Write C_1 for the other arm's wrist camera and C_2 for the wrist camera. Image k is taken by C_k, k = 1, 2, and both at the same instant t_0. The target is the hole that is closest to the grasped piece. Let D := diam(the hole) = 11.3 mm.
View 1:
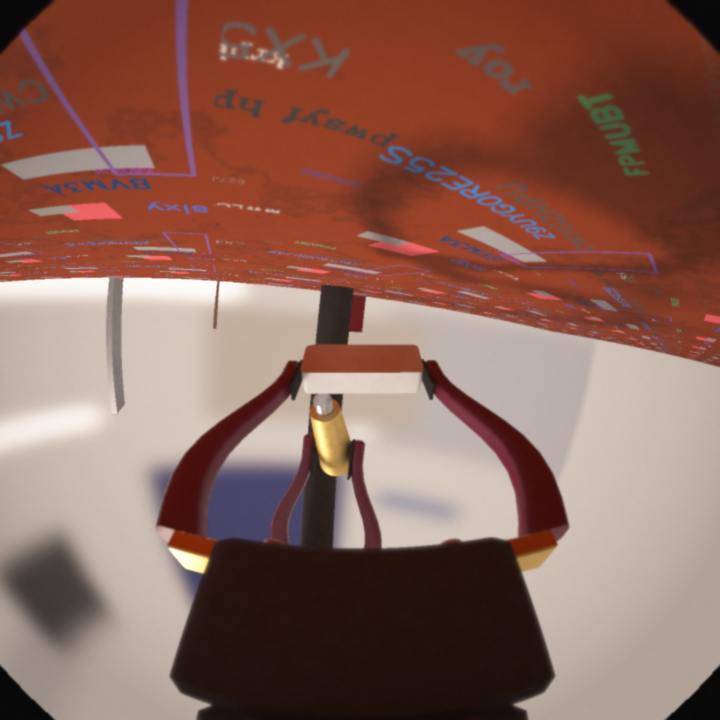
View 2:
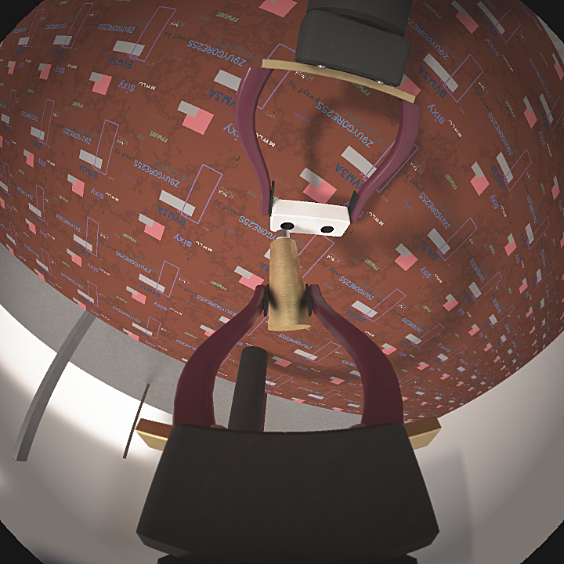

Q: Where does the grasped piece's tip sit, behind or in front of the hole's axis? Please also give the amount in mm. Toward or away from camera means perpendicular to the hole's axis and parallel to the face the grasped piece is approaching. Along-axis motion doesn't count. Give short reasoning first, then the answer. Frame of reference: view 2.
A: View 2: tip at (282, 232), hole at (287, 226)
View 1: tip at (322, 399), hole at (330, 377)
Let g be the gap along the axis, d the offset away from view 2's camera, and s the offset to the right in view 2
s ≈ -4.1 mm
In view 2 it looks 5.0 mm out along the axis: 0.83 g + 0.56 d + 0.01 s = 5.0
In view 1 it looks 12.4 mm out along the axis: 0.74 g - 0.65 d + 0.19 s = 12.4
Solving: g = 11.2 mm, d = -7.6 mm
Answer: 7.6 mm in front

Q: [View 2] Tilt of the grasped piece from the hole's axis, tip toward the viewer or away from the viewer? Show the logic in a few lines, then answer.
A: If it were straight, the grasped piece would be seen about 57° from end-on
It's seen about 59° from end-on
Its back end leans 59 - 57 = 2° away from the viewer, so its tip points toward the viewer
Answer: toward

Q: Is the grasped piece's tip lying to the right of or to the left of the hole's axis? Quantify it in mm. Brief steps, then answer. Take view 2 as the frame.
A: Tip at (282, 232), hole at (287, 226)
Gap along the axis ≈ 11.2 mm
Pushed straight in, it lands at (282, 220)
Its miss has a component of 5.1 px to the left
Scale that way ≈ 1.25 px/mm
Offset = 5.1 / 1.25 = 4.1 mm
Answer: 4.1 mm left

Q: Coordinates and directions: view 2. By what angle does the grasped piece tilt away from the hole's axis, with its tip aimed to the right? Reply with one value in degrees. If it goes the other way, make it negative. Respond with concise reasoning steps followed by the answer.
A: Tip at (282, 232)
50 mm back along its center line: (287, 296)
If it were straight, that would be at (282, 296)
The difference has a component of 4.9 px to the right
At about 1.48 px/mm, that's 4.9 / 1.48 = 3.3 mm
Its back end leans asin(3.3 / 50) = 4° that way, so its tip points to the left
Answer: -4
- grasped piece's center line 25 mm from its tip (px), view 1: (328, 424)
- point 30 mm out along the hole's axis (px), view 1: (333, 410)
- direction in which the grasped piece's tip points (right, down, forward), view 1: [-0.08, -0.76, -0.65]
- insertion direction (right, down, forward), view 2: [0.00, -0.94, 0.35]
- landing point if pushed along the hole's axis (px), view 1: (320, 385)

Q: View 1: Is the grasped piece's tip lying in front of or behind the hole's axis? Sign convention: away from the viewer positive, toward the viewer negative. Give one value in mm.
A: -6.0

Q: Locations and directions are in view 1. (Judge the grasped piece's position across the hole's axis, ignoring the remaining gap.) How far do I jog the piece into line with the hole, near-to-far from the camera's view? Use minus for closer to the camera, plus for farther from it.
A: +6.0 mm

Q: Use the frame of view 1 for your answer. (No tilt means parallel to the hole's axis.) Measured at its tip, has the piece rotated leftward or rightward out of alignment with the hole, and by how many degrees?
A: Leftward, 4°
